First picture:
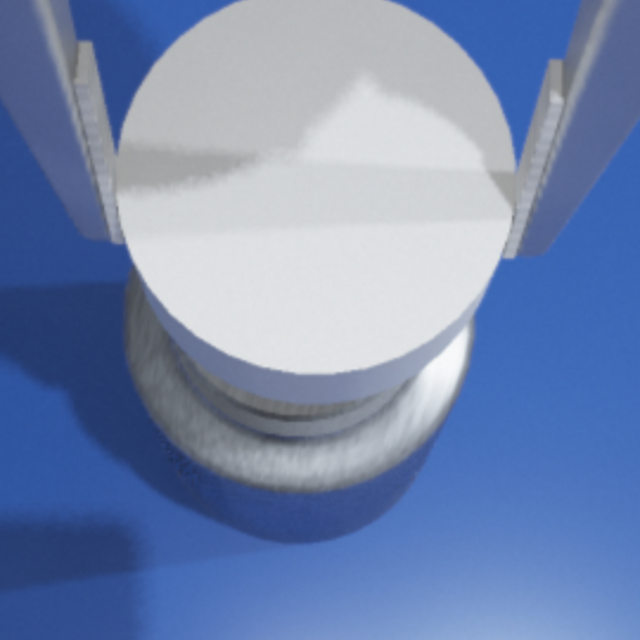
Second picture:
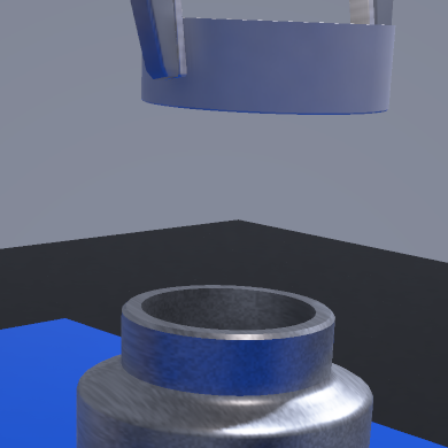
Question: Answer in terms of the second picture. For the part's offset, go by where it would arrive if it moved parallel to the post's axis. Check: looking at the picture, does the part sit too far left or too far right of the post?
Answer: Too far right
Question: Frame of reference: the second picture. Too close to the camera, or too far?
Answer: Too close.
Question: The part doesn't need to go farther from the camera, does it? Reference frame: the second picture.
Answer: Yes, it does.
